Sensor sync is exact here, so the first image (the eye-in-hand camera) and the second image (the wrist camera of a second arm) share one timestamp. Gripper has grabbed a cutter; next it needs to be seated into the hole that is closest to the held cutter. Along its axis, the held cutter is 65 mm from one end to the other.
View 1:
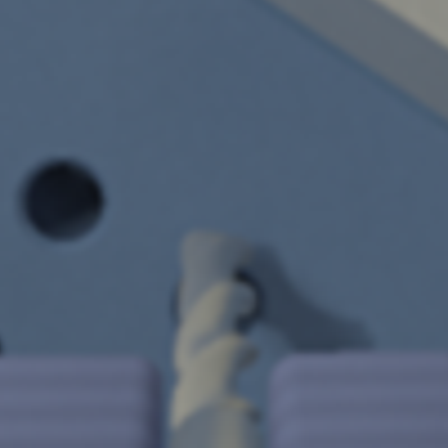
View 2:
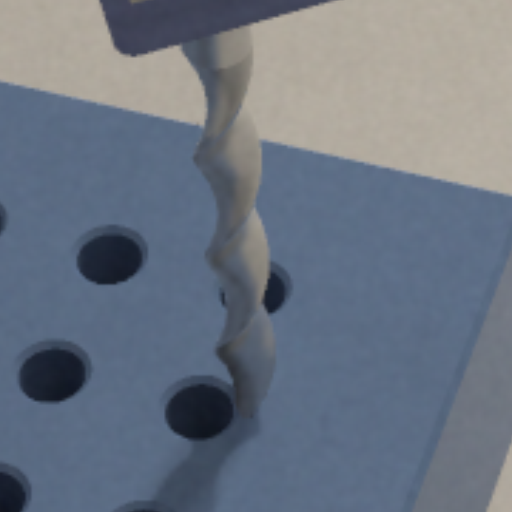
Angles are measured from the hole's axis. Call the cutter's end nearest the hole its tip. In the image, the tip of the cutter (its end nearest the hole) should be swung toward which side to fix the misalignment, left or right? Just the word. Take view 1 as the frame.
right

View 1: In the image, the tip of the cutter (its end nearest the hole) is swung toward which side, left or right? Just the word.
left

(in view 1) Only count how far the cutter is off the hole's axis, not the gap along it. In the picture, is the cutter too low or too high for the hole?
It's too high in the picture.

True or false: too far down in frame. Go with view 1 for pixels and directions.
False
